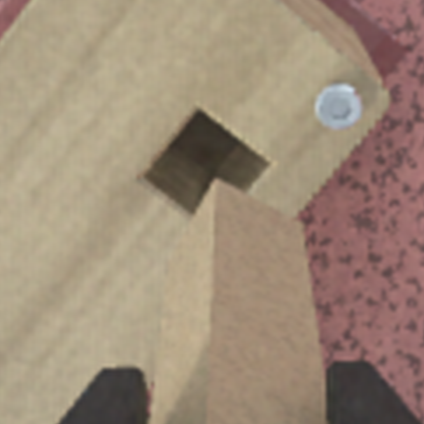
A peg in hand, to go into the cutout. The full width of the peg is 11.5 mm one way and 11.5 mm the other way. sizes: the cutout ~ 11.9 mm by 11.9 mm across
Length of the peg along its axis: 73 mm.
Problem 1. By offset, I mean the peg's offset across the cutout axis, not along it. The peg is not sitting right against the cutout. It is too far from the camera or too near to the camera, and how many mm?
Too far from the camera, by 3.1 mm.
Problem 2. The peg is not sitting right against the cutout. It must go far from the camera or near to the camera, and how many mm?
Near to the camera, by 3.1 mm.
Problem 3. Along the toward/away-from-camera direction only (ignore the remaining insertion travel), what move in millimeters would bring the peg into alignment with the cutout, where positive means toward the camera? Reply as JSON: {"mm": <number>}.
{"mm": 3.1}
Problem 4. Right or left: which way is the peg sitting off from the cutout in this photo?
right
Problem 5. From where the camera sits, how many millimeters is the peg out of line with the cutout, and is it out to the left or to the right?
3.2 mm, to the right
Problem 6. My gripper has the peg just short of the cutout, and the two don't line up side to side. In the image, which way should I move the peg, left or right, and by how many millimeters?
Left, 3.2 mm
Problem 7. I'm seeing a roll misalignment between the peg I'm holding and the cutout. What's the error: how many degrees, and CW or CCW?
10° CCW
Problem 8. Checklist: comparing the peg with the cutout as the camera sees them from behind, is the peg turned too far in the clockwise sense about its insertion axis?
No
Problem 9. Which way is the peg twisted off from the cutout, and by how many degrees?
Counterclockwise, 10°
